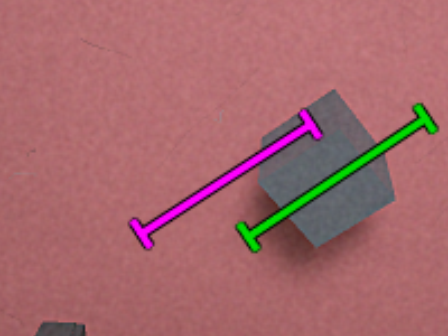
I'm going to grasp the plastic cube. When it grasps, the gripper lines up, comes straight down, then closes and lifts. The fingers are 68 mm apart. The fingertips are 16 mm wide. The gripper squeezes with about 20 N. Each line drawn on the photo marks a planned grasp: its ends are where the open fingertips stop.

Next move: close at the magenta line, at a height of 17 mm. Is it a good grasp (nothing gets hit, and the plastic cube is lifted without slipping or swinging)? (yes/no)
no
